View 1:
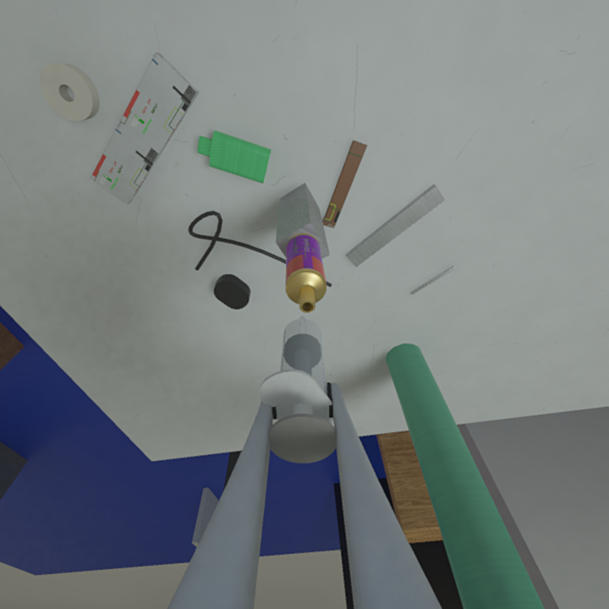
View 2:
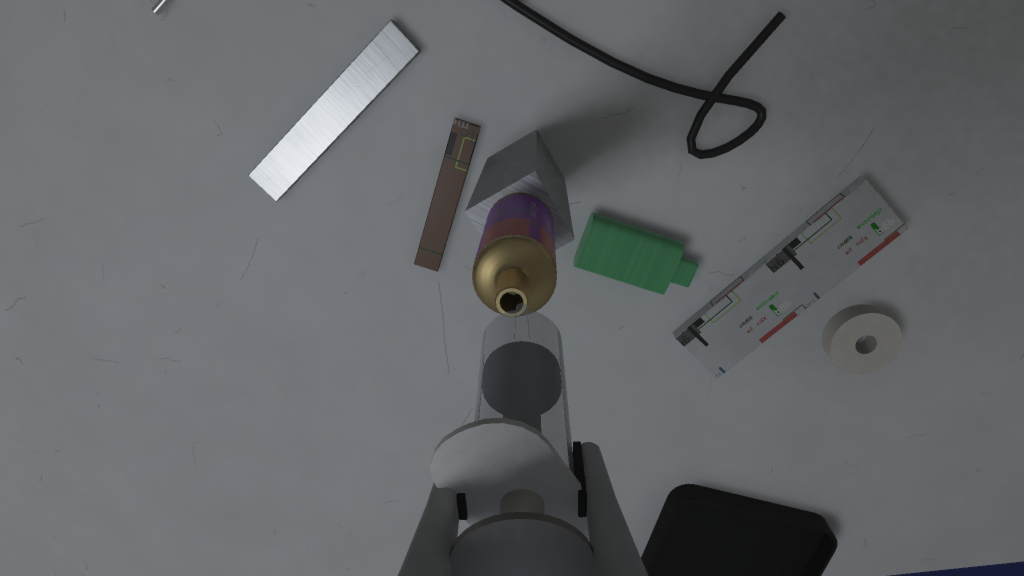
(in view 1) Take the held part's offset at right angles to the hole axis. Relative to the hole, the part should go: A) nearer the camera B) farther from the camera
A
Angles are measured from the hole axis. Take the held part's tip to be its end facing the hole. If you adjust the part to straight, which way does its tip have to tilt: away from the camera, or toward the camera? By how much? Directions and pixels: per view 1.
Toward the camera, 7.7 degrees
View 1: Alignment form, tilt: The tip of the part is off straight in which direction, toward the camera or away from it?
The tip is off straight by 7.7° away from the camera.
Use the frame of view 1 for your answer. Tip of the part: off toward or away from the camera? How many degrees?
Away, 7.7°
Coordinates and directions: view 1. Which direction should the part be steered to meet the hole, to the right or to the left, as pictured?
It should be steered to the right.
